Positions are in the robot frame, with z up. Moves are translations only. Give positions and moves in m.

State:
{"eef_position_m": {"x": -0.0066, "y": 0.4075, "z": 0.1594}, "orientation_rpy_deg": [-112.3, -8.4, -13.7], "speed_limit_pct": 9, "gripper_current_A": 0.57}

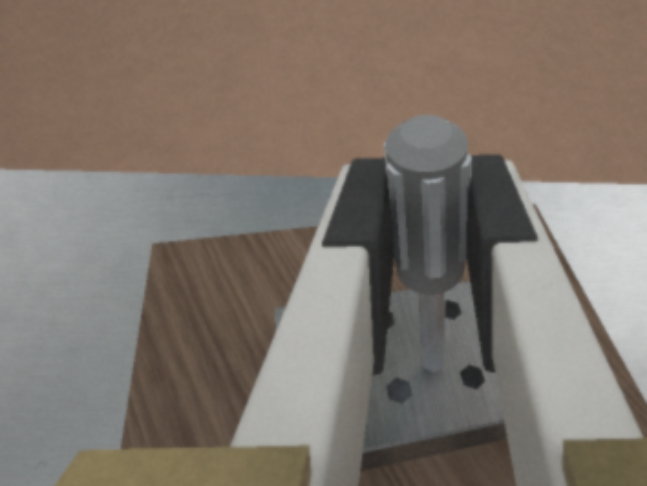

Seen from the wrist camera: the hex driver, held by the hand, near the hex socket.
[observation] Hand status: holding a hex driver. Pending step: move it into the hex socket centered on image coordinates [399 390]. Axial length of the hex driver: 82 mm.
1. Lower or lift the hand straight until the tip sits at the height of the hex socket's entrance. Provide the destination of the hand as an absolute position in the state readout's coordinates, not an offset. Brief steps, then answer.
Now at {"x": -0.0066, "y": 0.4075, "z": 0.1594}
Move by {"x": 0.0000, "y": 0.0000, "z": -0.0019}
x: -0.0066 + 0.0000 = -0.0066
y: 0.4075 + 0.0000 = 0.4075
z: 0.1594 - 0.0019 = 0.1575
Answer: {"x": -0.0066, "y": 0.4075, "z": 0.1575}
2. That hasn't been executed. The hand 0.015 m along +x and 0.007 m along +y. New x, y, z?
{"x": 0.0084, "y": 0.4145, "z": 0.1594}
